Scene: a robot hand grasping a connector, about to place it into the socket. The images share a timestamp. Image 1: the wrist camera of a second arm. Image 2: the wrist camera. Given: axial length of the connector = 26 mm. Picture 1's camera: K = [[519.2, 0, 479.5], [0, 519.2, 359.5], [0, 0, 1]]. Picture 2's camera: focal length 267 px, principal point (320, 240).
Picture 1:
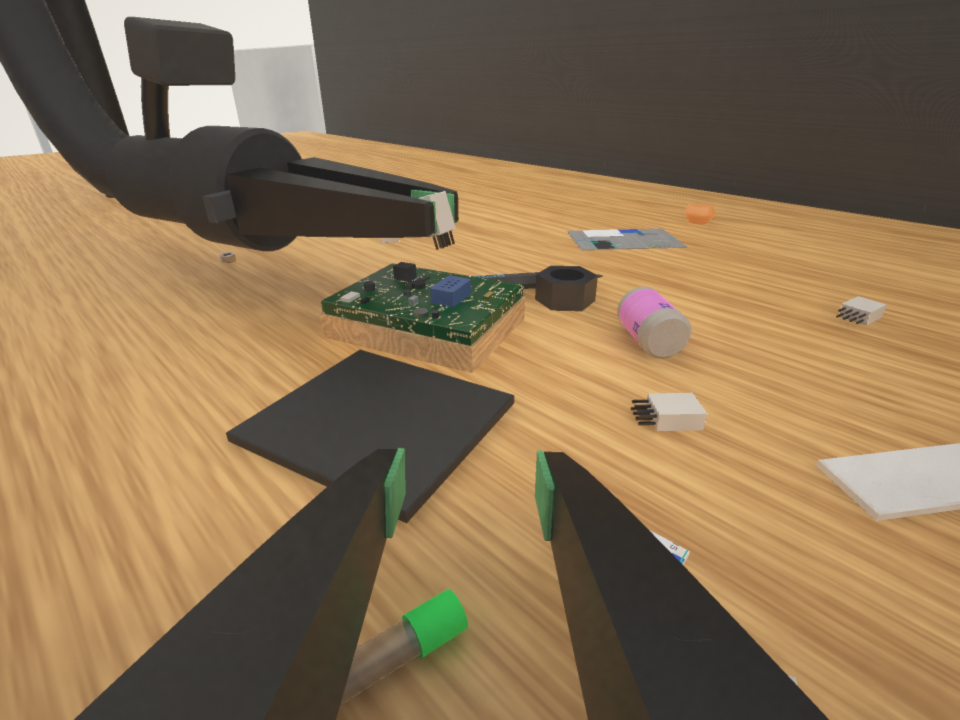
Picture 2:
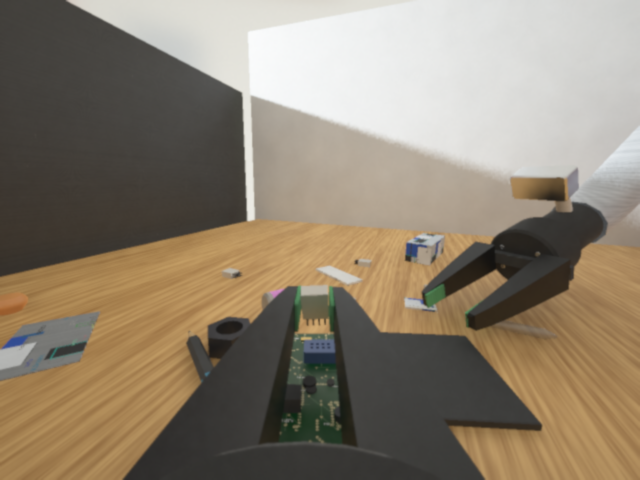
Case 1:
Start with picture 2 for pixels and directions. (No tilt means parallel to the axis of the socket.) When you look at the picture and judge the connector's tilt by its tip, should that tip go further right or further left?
The tip should go further left.
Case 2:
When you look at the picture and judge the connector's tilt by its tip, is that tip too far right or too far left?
The tip is too far right.
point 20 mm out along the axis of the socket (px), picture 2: (320, 316)
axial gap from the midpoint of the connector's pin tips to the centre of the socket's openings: 18.2 mm
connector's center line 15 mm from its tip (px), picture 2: (315, 304)
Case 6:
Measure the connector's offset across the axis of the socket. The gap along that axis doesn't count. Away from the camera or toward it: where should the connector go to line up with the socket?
Away from it
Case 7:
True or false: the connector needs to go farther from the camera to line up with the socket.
True
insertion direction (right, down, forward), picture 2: [-0.02, 0.98, 0.21]
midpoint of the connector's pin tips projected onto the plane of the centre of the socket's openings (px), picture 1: (447, 280)
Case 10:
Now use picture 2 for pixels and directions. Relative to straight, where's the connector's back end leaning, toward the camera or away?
It's leaning toward the camera.
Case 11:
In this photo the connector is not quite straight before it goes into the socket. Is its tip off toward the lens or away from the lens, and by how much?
Away from the lens, 19°
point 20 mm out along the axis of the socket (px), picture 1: (449, 245)
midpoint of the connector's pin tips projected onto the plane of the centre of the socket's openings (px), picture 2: (316, 349)
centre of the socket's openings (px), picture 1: (450, 283)
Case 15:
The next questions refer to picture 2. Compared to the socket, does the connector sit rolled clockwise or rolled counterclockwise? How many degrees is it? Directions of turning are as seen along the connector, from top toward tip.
1 deg clockwise
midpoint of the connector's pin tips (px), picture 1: (445, 246)
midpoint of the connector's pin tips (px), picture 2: (316, 322)
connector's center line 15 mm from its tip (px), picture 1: (437, 217)
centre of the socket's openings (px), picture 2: (320, 345)
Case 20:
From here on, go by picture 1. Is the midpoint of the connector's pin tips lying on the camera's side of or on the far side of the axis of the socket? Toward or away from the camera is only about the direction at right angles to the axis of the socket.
far side
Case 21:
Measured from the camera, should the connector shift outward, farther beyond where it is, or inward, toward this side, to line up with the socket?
Inward
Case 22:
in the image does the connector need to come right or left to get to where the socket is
right
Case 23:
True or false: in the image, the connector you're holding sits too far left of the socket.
True
